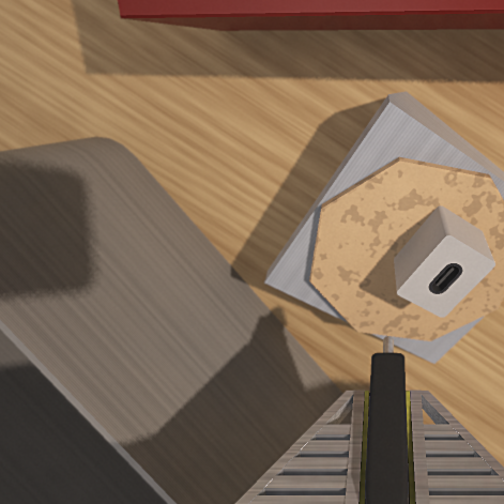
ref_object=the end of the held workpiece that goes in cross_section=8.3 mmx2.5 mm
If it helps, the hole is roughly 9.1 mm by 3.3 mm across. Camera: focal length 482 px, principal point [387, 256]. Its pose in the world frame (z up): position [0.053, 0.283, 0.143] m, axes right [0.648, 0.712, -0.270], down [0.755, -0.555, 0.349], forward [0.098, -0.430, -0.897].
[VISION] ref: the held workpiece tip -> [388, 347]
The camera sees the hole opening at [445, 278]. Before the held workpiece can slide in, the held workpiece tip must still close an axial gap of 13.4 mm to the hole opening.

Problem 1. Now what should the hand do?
Swing the held workpiece's back end 3° right, pivoting on its tip. Twist it 35° clockwise, as seen from its back end. Shift the held workpiece 17 mm right and 8 mm to the near side. Then guide it straight in.
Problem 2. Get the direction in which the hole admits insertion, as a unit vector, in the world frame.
[-0.37, -0.07, -0.92]
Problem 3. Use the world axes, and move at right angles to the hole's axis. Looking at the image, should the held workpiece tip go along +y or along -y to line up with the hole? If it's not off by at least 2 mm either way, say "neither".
+y
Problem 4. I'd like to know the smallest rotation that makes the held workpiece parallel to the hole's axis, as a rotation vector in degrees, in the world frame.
[-1, 3, 0]
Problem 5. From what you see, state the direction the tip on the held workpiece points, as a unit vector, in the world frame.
[-0.33, -0.05, -0.94]
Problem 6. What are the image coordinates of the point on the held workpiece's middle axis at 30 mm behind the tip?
[387, 457]
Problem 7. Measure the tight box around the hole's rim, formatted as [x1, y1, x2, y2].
[432, 266, 459, 291]
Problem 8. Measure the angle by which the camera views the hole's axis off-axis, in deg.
38°
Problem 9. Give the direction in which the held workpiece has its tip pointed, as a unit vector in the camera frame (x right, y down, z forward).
[0.01, -0.55, 0.84]
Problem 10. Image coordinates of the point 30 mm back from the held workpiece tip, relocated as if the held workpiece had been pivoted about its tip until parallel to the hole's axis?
[395, 459]
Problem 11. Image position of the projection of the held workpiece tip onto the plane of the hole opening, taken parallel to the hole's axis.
[386, 312]
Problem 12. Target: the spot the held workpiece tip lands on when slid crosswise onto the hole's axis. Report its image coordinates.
[453, 313]
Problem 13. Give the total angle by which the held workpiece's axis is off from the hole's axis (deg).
3°
